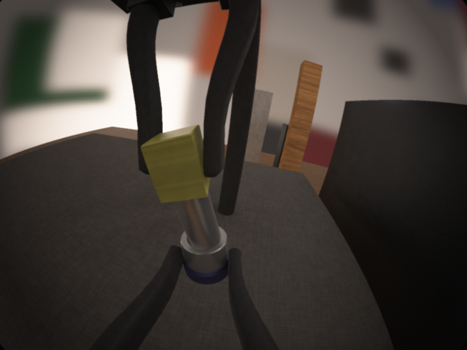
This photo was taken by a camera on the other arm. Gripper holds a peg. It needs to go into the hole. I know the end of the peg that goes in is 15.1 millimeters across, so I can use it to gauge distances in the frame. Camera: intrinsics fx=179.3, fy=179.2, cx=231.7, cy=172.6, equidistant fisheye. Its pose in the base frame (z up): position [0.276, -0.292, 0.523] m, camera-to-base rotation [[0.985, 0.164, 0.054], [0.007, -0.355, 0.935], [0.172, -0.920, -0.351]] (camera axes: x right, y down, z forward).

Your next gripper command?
Tilt the peg's back end 10° to the right, pivoting on its leading end. Move the peg 0.7 mm to the left and 2.4 mm away from the viewer. Then slide it straight in.
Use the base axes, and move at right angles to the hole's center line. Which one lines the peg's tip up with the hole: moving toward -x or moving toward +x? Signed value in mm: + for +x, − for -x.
-1.2
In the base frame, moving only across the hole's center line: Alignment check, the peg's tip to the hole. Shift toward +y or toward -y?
+y
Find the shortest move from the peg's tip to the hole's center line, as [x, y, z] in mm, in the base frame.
[-1.2, 2.2, -0.2]
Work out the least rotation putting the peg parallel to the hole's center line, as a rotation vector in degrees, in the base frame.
[-4, 10, 0]
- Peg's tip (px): (205, 237)
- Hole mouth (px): (203, 237)
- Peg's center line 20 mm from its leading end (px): (193, 203)
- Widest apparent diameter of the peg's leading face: 32 px
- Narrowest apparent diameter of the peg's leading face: 21 px
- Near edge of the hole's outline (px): (205, 249)
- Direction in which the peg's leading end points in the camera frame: [0.17, 0.89, 0.42]
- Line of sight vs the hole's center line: 48°
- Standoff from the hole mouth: 1.5 mm
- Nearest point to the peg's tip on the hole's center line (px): (203, 234)
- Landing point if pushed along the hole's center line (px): (205, 240)
